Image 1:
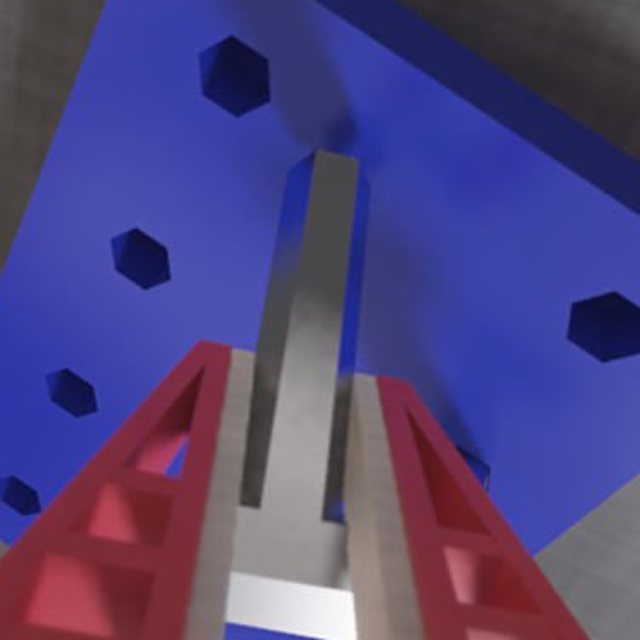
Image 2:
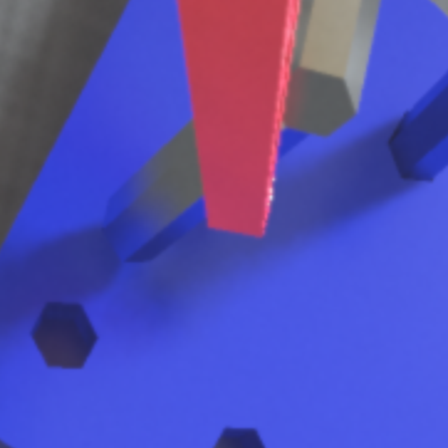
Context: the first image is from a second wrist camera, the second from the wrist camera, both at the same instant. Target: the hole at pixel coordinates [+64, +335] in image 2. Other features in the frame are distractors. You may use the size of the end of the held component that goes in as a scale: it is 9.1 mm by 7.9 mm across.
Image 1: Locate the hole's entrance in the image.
(234, 77)

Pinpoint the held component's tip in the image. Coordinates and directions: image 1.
(330, 174)

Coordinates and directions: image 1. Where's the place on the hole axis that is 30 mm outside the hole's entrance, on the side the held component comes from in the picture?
(85, 195)

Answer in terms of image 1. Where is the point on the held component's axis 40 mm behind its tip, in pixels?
(276, 569)

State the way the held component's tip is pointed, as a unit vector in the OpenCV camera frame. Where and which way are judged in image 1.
[0.12, -0.76, 0.64]

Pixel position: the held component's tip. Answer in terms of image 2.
(127, 232)

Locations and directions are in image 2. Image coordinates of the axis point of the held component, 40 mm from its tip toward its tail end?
(326, 59)

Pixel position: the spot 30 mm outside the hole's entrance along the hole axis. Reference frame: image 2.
(85, 280)

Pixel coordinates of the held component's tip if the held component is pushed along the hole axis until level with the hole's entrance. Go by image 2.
(123, 241)

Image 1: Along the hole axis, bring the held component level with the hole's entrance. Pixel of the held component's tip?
(342, 158)

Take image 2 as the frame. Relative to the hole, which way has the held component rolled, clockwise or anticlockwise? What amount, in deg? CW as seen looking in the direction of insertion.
Anticlockwise, 13 degrees

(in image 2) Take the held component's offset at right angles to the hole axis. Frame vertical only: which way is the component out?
Toward the top

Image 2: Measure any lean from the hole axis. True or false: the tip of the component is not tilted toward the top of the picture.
True

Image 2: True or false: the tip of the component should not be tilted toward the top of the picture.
False

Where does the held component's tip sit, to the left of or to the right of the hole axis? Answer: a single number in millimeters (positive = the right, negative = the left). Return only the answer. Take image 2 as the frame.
8.6

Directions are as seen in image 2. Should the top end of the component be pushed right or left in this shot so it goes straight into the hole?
Left.
